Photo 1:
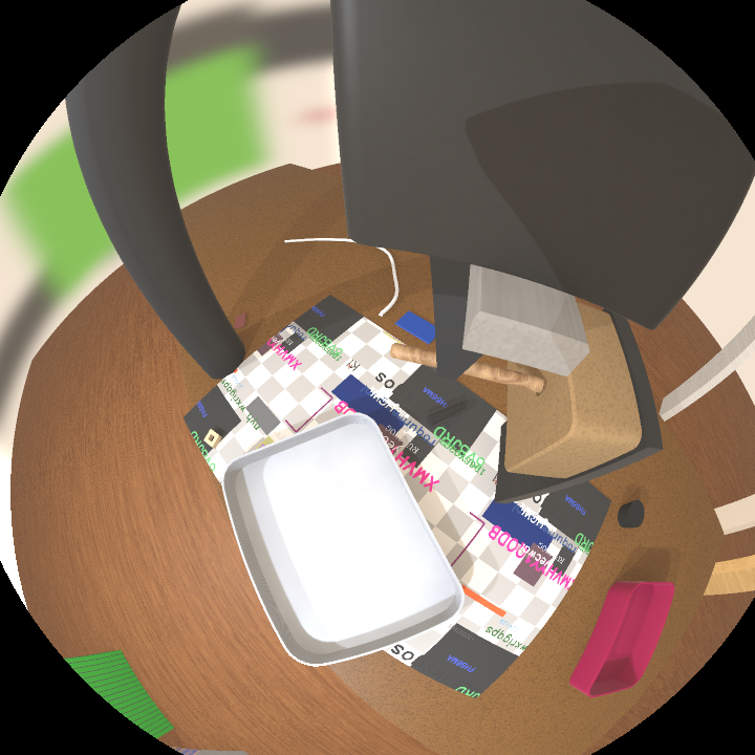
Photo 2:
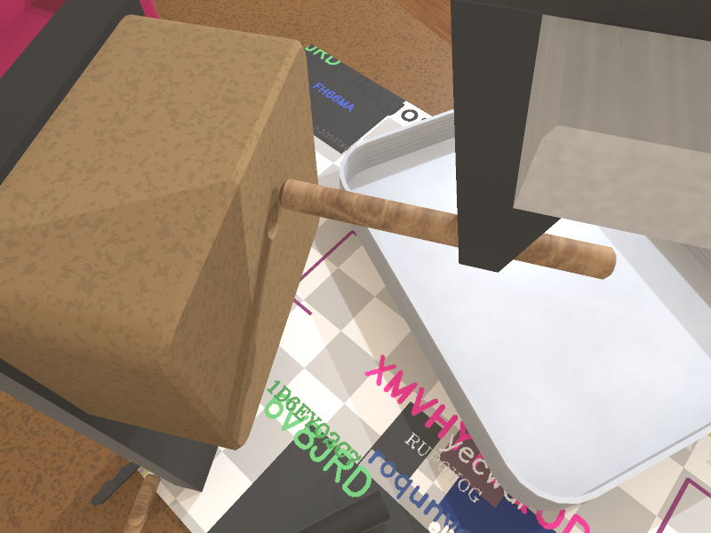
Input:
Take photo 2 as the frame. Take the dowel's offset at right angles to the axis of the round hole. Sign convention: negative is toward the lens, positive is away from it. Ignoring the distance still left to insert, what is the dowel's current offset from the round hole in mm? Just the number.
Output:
-3.4
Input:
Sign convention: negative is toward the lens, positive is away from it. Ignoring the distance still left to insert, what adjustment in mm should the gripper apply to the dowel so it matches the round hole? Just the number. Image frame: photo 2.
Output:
3.4
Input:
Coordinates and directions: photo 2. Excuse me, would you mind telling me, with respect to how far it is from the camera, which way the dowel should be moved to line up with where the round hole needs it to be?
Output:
Farther from the camera
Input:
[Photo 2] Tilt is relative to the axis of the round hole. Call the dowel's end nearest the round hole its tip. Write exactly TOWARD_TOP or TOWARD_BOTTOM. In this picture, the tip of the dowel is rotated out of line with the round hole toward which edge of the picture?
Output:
TOWARD_TOP
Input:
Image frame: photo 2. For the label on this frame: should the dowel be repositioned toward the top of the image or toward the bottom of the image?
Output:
Bottom
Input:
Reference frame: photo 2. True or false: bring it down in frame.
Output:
True
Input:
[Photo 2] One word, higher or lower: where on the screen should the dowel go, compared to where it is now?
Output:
lower
